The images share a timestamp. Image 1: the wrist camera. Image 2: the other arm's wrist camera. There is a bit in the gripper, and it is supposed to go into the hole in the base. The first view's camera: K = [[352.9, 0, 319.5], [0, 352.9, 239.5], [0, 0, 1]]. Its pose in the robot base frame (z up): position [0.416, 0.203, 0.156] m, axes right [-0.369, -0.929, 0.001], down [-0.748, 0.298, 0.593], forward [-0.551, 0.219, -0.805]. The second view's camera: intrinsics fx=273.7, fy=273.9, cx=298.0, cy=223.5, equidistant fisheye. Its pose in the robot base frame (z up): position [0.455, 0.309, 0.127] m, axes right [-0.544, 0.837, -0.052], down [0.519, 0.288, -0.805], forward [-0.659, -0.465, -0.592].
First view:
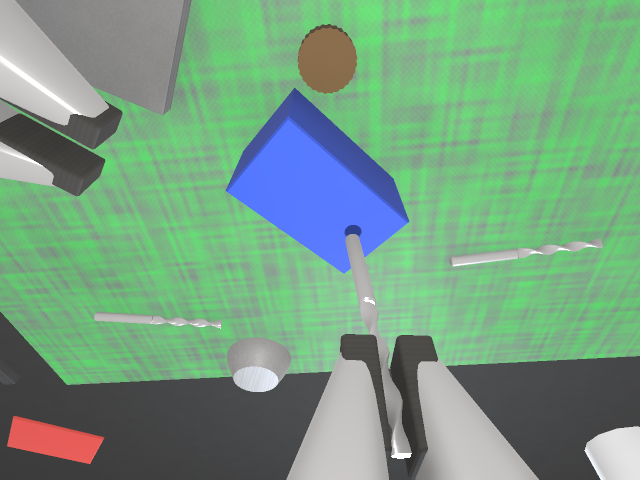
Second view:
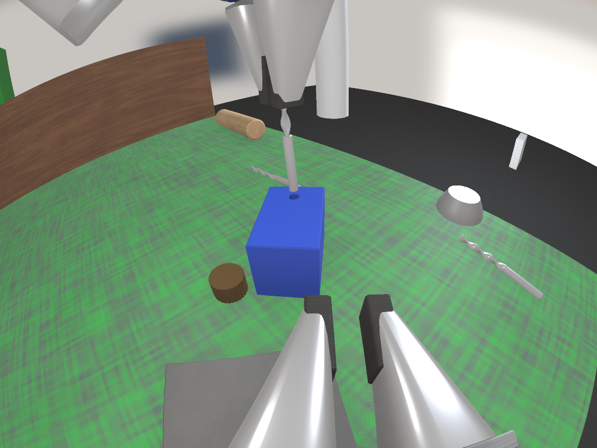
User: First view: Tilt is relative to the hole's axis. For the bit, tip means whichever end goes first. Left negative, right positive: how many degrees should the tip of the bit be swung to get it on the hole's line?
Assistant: 4°
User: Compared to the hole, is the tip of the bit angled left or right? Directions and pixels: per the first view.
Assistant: Left.
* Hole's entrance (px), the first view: [352, 232]
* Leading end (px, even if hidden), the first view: [352, 238]
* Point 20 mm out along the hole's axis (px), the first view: [357, 264]
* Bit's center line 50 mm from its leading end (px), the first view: [376, 342]
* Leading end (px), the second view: [293, 190]
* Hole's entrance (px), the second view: [293, 196]
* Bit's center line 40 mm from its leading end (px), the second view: [286, 127]
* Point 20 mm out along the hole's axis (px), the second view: [291, 167]
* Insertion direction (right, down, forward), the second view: [0.05, 0.80, 0.59]
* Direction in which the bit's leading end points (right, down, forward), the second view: [0.10, 0.83, 0.55]
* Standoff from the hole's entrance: 0.47 cm
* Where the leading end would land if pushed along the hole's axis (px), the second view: [294, 196]
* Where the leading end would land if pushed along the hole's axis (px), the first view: [351, 232]
